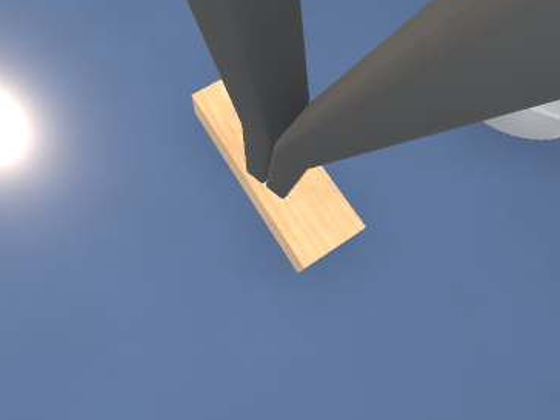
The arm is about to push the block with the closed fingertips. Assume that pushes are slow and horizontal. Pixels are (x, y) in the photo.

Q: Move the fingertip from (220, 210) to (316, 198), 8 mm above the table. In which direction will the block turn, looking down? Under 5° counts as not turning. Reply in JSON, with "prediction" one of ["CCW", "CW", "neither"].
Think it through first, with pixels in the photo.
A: In the photo, it goes mostly right.
The center of mass is at (271, 164).
The push's line passes below the center of mass.
Pushing right, below the center of mass, turns it counterclockwise.
Answer: {"prediction": "CCW"}
